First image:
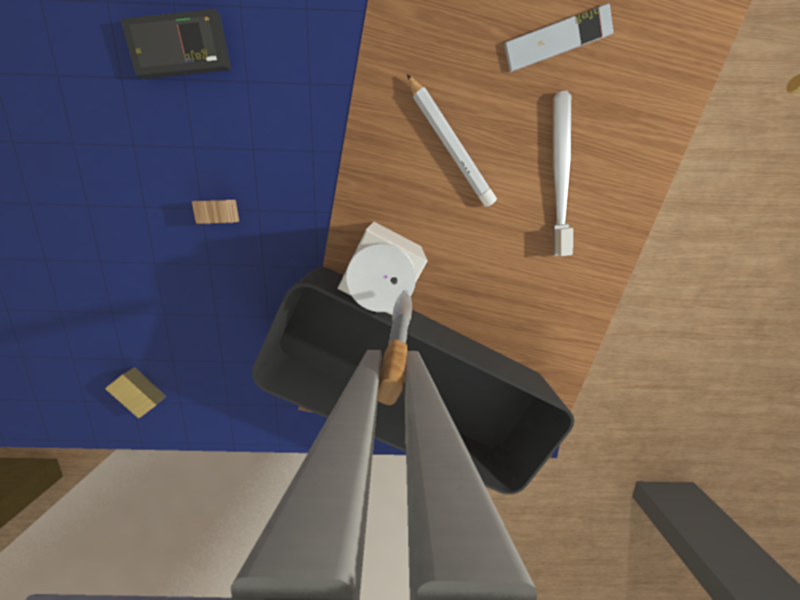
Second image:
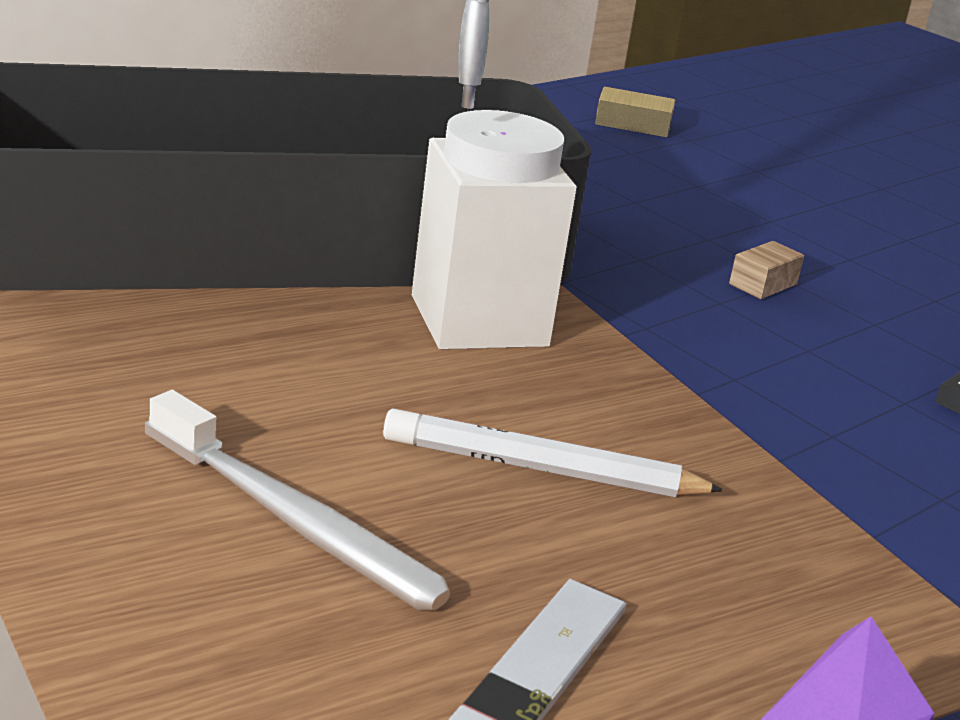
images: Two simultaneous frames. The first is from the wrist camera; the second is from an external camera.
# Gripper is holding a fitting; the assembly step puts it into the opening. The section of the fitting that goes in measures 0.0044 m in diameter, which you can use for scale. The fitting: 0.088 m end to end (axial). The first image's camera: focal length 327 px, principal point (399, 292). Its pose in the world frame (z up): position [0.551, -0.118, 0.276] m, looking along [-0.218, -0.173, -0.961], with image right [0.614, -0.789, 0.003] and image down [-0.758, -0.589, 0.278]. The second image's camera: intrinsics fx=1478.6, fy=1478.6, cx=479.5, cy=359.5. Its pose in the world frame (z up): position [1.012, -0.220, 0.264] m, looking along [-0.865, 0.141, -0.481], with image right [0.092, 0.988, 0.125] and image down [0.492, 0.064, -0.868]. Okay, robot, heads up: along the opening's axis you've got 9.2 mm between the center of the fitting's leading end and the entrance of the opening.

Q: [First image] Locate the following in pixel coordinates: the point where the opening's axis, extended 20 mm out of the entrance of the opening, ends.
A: (393, 289)
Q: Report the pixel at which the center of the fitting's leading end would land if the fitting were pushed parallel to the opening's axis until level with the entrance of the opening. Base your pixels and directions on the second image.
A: (464, 131)
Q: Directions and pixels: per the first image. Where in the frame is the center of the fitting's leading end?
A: (405, 293)
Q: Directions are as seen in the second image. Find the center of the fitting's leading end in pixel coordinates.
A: (467, 107)
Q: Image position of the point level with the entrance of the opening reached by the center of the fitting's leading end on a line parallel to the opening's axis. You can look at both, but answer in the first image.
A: (405, 289)
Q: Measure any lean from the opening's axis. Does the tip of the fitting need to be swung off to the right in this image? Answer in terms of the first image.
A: No.
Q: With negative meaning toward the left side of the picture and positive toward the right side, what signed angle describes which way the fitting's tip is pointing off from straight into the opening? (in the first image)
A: +4.9°
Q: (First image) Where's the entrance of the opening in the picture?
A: (393, 280)
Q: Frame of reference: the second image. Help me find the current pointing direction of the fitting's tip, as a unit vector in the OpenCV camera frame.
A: [-0.10, 0.93, 0.34]
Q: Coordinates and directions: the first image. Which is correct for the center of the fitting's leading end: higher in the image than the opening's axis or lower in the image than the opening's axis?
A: lower
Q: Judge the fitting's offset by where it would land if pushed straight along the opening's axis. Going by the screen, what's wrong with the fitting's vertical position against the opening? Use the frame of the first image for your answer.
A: It's low
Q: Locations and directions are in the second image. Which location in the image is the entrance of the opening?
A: (488, 133)
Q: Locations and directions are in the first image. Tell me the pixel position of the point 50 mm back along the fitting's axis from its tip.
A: (398, 336)
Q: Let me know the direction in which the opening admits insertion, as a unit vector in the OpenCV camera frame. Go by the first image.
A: [0.00, -0.28, 0.96]
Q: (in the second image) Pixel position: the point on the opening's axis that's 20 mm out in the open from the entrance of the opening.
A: (495, 80)
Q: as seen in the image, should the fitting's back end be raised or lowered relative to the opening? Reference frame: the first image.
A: it should be raised.
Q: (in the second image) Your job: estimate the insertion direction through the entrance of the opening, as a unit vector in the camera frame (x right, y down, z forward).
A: [-0.12, 0.87, 0.48]
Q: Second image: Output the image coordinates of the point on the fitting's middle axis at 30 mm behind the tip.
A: (475, 22)
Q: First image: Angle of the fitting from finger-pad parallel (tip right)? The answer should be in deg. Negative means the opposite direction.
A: 4.8
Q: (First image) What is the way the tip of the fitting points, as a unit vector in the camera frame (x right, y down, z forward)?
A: [0.08, -0.40, 0.91]
